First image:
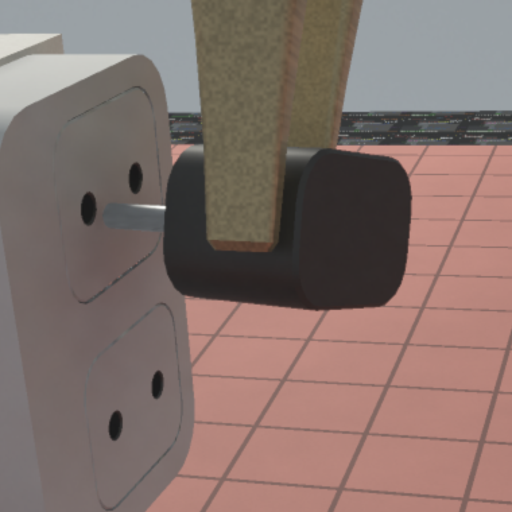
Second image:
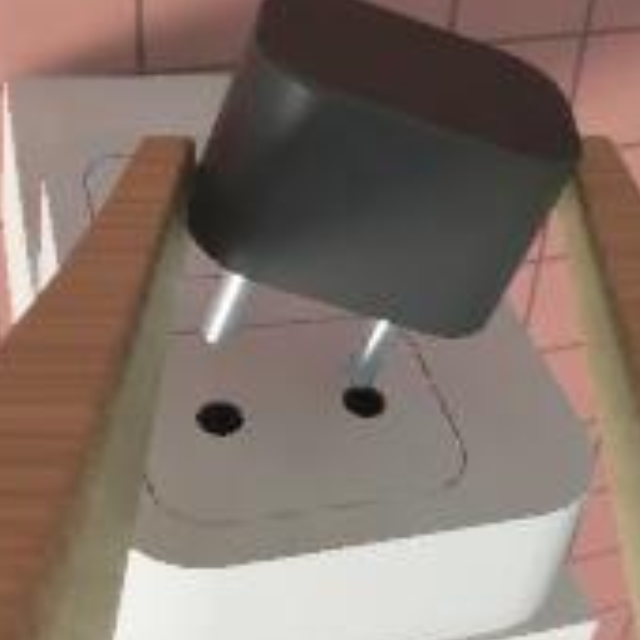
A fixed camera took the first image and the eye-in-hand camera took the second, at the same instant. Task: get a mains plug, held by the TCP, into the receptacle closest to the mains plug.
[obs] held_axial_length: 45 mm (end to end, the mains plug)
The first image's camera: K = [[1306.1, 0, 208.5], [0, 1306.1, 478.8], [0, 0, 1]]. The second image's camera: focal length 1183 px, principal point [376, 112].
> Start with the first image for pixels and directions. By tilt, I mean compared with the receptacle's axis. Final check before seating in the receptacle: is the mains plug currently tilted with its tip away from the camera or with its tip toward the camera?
It is tilted with its tip 12.0° away from the camera.

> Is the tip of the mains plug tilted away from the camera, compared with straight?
Yes

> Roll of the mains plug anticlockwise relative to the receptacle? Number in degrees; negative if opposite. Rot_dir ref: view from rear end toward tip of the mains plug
-18.4

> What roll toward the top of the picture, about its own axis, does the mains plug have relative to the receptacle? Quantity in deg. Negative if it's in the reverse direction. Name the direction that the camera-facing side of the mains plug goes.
18.4

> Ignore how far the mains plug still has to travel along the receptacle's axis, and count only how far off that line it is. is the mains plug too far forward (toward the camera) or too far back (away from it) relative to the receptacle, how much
too far back, 2 mm

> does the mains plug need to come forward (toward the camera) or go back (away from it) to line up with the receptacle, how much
forward, 2 mm
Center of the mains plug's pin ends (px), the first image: [142, 216]
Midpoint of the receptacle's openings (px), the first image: [113, 193]
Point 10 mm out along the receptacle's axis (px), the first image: [163, 195]
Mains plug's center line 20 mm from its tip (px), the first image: [233, 223]
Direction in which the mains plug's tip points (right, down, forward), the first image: [-0.82, -0.17, 0.55]
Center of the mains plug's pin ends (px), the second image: [288, 355]
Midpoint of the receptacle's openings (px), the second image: [293, 409]
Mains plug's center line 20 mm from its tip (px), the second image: [344, 237]
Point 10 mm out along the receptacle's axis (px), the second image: [304, 350]
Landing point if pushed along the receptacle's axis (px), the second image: [282, 385]
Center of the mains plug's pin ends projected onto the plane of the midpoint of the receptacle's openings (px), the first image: [116, 215]
